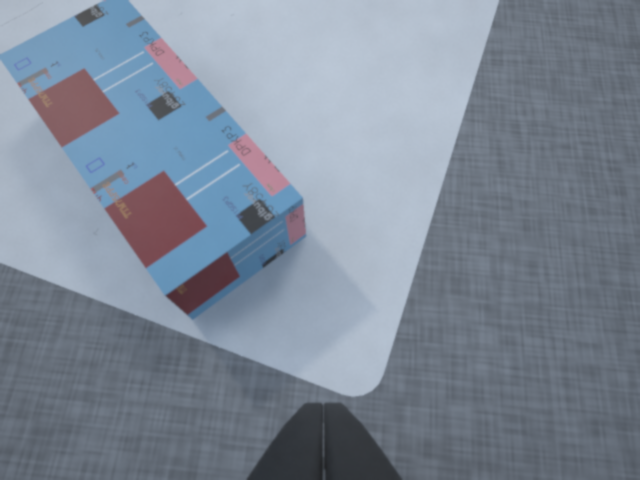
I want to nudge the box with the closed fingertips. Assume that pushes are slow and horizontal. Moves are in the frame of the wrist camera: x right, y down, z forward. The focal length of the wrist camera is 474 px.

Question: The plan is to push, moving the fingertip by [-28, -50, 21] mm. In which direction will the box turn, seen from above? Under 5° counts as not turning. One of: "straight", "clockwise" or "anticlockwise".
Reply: straight

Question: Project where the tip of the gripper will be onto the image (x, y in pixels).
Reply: [234, 228]
